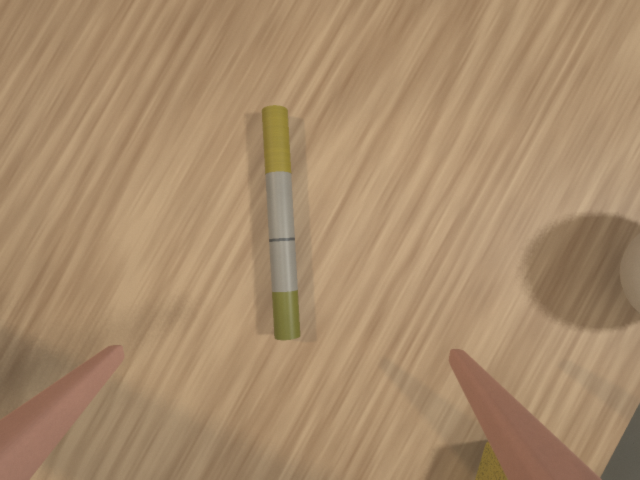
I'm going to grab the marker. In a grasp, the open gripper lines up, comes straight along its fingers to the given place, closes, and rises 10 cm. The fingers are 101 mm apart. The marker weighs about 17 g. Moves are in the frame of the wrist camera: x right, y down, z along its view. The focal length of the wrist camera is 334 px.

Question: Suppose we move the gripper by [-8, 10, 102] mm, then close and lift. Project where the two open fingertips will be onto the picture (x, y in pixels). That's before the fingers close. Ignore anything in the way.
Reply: [207, 312] and [371, 314]

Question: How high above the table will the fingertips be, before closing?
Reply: 8 mm

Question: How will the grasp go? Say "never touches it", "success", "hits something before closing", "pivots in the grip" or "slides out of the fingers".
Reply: success
